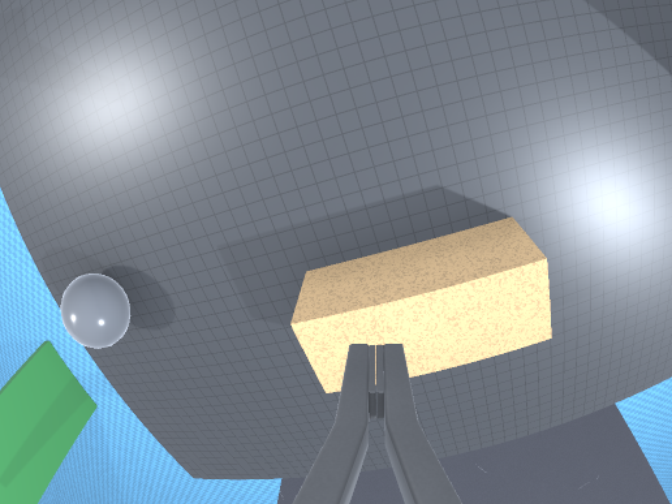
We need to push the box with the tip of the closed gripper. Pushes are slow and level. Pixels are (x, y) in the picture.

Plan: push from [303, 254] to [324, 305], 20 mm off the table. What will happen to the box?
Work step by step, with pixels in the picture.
In the picture, it goes mostly down.
The center of mass is at [423, 306]. Projected to the push's height, it's at [421, 295].
The push's line passes left of the center of mass.
Pushing down, left of the center of mass, turns it counterclockwise.
Answer: It slides, and turns counterclockwise by about 15° (seen from above).
